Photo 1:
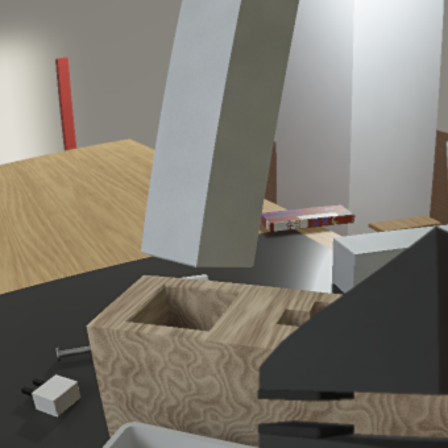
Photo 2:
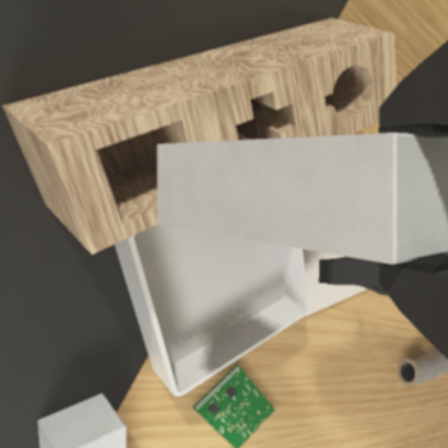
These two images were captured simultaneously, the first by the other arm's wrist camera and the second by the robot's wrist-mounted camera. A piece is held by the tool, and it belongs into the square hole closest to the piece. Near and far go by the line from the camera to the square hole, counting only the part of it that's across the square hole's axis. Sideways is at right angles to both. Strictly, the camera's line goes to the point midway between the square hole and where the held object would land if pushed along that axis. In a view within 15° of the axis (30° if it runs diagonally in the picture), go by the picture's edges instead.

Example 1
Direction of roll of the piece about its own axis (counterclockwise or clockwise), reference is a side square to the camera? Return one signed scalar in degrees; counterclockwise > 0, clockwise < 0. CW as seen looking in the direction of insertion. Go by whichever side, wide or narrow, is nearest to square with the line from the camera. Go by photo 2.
+5
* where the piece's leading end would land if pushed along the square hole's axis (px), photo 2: (171, 166)
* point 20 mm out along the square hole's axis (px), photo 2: (177, 188)
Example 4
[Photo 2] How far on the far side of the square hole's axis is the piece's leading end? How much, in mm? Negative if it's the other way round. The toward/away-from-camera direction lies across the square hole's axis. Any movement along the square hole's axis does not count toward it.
+5
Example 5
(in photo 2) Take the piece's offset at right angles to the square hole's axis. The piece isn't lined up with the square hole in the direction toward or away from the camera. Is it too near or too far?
Too far
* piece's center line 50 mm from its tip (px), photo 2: (268, 186)
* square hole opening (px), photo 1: (184, 305)
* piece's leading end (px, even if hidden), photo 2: (195, 183)
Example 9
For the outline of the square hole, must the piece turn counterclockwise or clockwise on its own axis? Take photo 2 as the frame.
counterclockwise
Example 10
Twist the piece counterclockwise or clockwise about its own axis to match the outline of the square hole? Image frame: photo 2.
counterclockwise
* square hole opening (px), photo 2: (153, 171)
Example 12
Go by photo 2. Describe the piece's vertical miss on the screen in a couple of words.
Too far up
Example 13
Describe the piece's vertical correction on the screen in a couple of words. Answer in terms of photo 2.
Move it down
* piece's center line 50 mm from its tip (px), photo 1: (217, 126)
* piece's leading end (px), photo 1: (197, 260)
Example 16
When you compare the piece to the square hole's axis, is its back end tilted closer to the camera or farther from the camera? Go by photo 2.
closer
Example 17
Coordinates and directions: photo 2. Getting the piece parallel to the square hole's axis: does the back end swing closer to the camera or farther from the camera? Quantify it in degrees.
farther, 13°
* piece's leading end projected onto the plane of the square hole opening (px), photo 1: (200, 308)
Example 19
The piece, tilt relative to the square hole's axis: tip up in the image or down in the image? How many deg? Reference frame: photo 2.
down, 14°
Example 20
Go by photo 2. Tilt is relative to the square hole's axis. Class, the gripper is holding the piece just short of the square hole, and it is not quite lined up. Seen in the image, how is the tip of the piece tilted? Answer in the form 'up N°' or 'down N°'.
down 14°
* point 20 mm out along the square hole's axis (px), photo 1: (180, 257)
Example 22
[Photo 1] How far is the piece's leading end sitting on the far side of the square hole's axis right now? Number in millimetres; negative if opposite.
-4
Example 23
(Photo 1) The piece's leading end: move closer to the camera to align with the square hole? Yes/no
no
